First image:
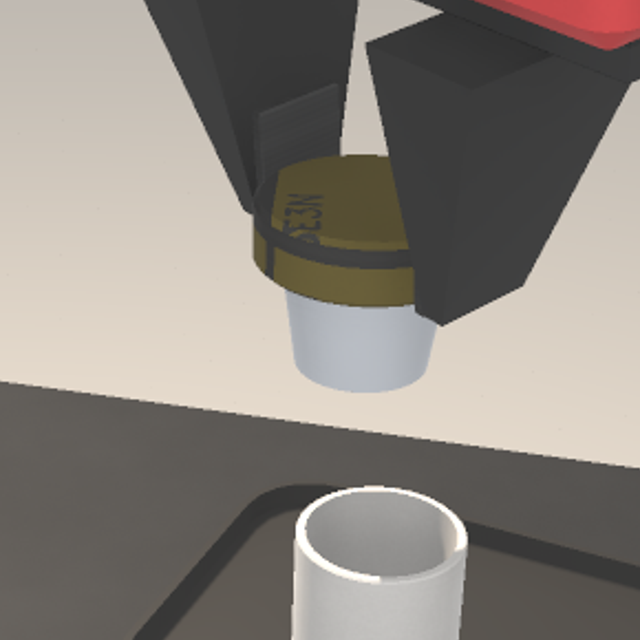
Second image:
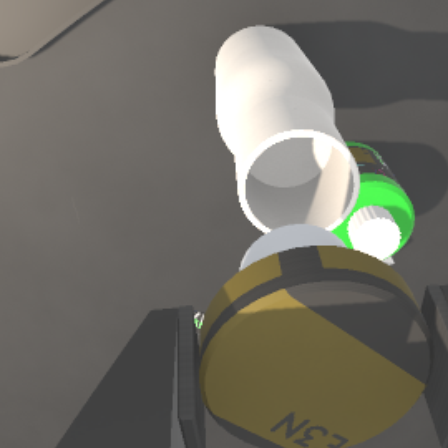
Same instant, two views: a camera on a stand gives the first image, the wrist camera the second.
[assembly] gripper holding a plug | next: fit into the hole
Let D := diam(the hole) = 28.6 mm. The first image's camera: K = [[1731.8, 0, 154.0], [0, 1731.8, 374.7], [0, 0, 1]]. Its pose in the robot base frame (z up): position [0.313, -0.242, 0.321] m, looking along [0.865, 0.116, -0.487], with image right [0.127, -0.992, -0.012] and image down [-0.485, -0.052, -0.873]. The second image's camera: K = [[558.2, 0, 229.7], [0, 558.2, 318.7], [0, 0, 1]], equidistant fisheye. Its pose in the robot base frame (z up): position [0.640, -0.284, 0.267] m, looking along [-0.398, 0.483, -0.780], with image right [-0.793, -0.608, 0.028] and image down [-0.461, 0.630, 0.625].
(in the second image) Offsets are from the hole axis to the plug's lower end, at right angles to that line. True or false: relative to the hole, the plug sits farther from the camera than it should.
True
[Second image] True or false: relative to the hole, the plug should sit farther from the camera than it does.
False
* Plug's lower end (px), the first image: x=360, y=360
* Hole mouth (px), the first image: x=381, y=532
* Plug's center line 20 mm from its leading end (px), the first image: x=365, y=258
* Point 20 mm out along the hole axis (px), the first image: x=387, y=440
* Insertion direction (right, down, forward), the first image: [0.01, 0.87, 0.49]
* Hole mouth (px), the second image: x=300, y=188
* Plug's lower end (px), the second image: x=296, y=274
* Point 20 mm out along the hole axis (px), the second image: x=311, y=225
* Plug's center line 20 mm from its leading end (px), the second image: x=310, y=337
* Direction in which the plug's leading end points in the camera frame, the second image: [-0.03, -0.63, 0.78]
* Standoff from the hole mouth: 35.2 mm
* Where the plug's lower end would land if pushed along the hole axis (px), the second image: x=279, y=198
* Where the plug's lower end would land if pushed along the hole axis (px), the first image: x=351, y=523
